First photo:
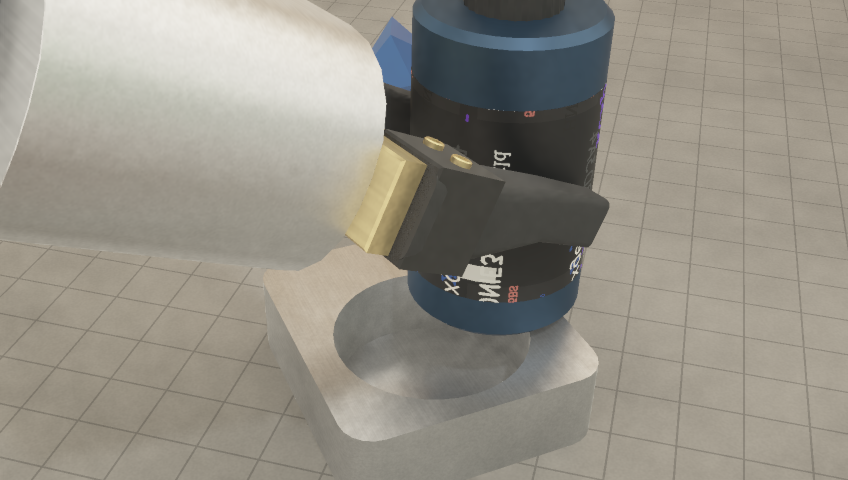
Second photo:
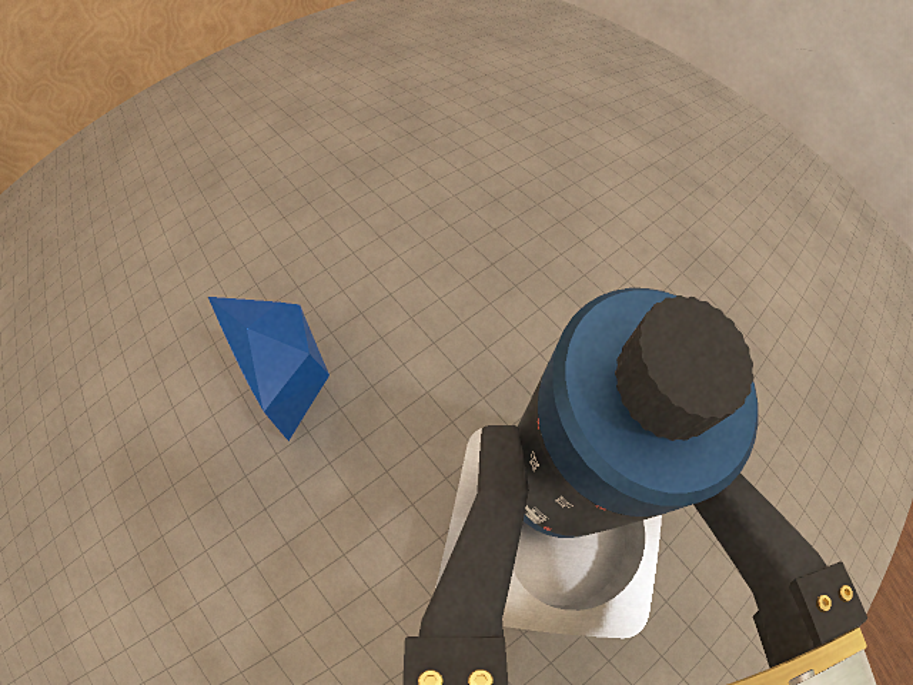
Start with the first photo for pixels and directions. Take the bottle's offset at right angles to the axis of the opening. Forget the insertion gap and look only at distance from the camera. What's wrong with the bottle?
Too far from the camera.
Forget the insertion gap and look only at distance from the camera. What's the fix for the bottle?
Move it toward the camera.
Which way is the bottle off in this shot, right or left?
It's off to the right.
